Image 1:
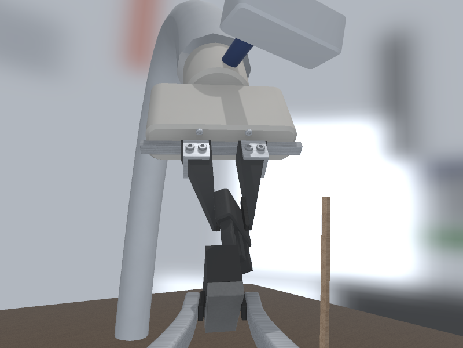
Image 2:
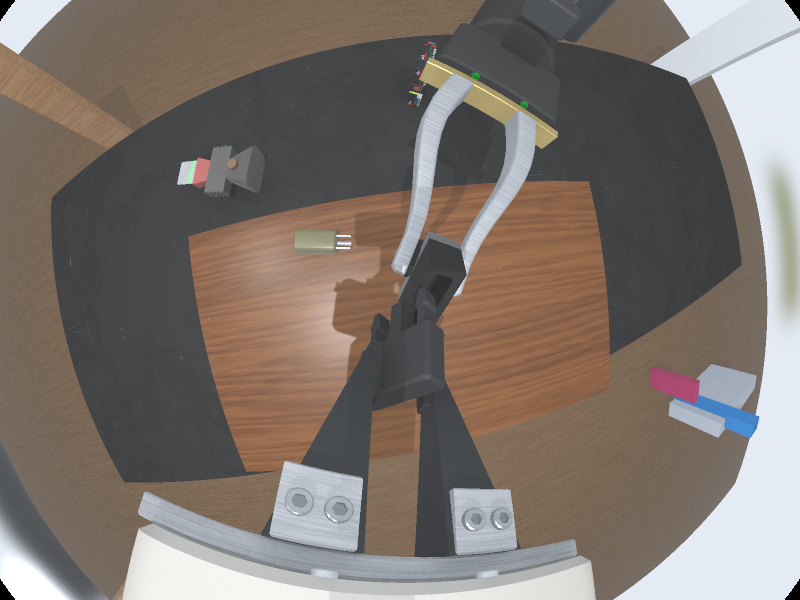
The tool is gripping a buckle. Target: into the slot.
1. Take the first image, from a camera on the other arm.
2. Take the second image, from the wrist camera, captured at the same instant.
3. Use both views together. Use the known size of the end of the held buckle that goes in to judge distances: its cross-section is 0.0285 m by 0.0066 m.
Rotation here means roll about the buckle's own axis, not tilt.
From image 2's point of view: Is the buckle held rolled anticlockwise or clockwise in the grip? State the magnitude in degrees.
clockwise, 28°

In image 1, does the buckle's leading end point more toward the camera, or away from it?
toward
